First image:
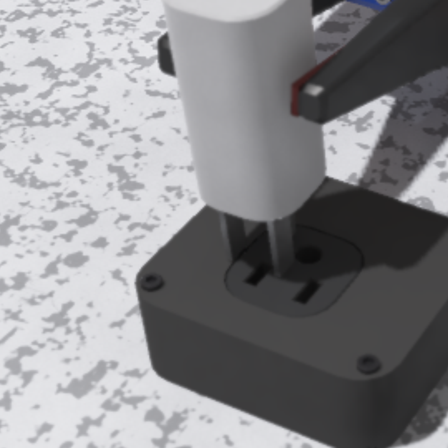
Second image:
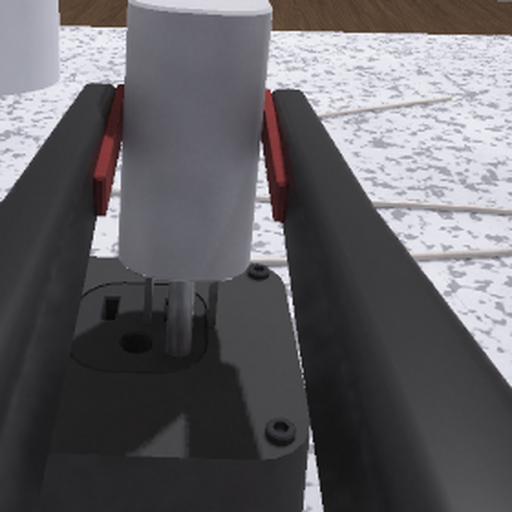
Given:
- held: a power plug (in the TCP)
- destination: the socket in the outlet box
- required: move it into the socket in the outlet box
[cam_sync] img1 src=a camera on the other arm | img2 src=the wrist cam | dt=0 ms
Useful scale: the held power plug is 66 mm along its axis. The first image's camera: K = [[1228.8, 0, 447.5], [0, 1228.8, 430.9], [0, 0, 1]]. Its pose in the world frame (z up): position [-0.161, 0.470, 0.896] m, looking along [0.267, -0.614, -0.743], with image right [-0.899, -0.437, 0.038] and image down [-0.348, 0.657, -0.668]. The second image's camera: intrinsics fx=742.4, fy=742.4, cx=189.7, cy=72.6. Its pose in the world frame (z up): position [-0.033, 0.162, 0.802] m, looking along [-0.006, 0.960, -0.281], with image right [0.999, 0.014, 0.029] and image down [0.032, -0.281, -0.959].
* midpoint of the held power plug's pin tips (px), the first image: (272, 247)
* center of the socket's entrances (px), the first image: (295, 269)
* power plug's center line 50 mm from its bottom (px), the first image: (245, 53)
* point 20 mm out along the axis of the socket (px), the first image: (290, 197)
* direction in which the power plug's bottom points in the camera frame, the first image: [0.00, 0.66, 0.75]
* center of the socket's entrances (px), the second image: (139, 323)
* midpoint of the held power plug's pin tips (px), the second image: (178, 333)
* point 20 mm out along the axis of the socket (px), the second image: (140, 233)
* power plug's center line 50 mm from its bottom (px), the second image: (194, 85)
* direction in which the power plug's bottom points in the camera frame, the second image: [-0.06, 0.97, 0.25]
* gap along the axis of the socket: 0.6 mm
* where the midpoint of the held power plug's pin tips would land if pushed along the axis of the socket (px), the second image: (178, 335)
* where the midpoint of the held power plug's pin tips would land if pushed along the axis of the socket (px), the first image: (273, 249)
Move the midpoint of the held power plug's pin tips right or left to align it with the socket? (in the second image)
left
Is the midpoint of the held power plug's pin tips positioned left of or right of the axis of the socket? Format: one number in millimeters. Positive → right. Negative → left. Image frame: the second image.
+7.7
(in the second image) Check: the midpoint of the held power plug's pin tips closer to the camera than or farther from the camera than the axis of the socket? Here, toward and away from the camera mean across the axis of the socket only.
closer
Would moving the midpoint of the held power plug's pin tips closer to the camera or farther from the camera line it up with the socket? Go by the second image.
farther
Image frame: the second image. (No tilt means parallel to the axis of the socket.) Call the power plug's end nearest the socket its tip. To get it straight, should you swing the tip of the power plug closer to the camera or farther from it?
farther
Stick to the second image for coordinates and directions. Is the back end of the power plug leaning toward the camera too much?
No
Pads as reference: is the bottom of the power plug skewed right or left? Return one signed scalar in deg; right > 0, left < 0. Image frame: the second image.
-2
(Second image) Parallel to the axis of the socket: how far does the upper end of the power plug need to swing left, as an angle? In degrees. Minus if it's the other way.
+2
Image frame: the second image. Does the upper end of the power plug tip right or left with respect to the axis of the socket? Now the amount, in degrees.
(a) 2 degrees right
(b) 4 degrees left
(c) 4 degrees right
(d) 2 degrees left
a
